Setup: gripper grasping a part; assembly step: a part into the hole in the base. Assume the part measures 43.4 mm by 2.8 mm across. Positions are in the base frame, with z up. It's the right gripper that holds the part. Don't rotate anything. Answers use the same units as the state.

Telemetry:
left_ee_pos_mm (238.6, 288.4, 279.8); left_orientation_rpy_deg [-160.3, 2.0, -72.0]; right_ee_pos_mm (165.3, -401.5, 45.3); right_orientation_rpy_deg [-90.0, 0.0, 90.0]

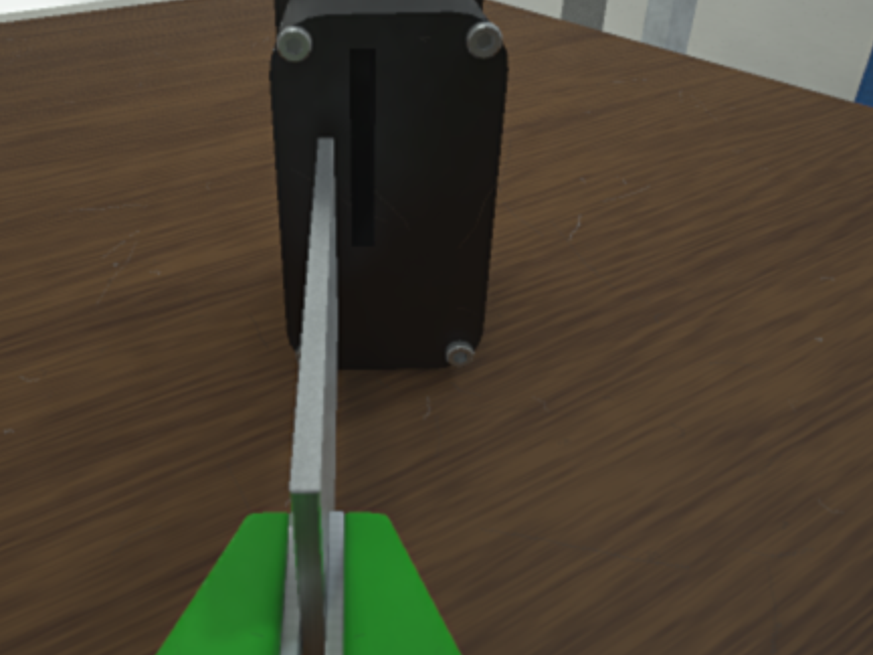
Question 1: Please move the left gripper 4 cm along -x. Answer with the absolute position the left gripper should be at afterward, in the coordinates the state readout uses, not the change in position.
(198.6, 288.4, 279.8)
